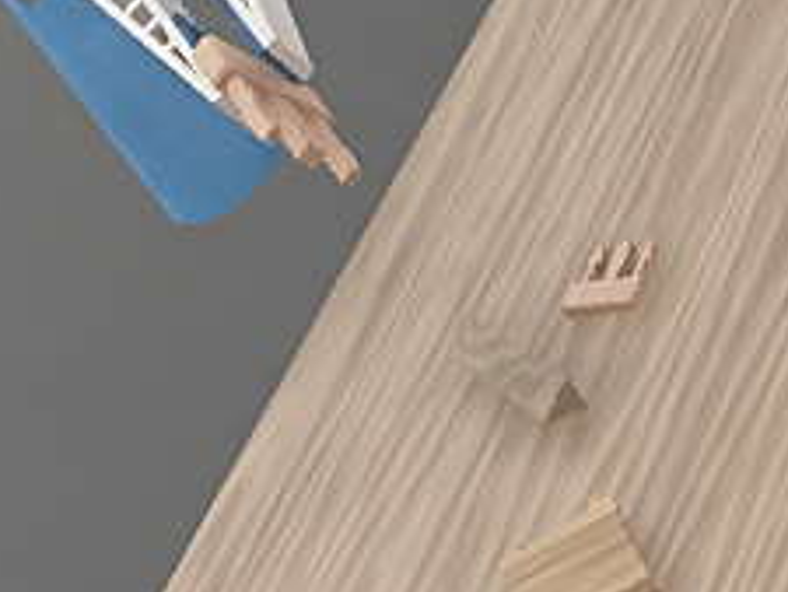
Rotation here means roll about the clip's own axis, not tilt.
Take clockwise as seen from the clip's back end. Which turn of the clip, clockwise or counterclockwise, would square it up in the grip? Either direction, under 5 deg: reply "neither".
Counterclockwise
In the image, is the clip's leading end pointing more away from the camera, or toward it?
Toward
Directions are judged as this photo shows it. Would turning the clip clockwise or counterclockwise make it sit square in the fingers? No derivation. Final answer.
Clockwise
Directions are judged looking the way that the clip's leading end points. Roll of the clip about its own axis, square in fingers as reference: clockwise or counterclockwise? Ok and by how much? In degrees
Clockwise, 10 deg
